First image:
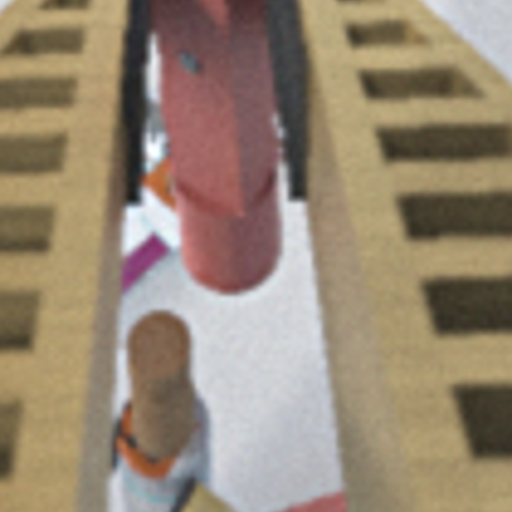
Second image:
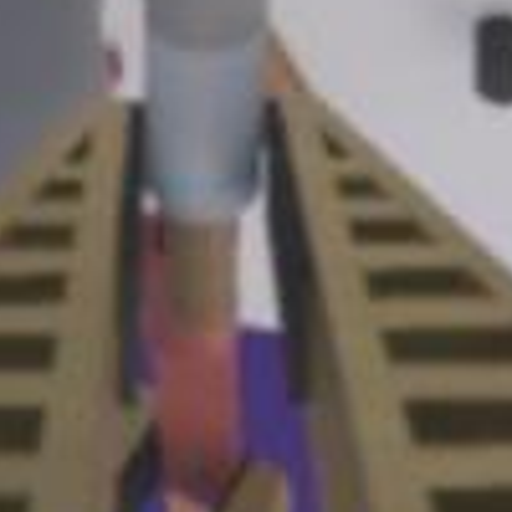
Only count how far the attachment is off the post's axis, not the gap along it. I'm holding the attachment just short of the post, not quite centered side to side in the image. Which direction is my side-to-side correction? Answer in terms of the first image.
Leftward.
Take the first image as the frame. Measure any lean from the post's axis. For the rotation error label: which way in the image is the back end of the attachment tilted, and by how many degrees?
Left, 3°
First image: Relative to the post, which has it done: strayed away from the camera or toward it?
away
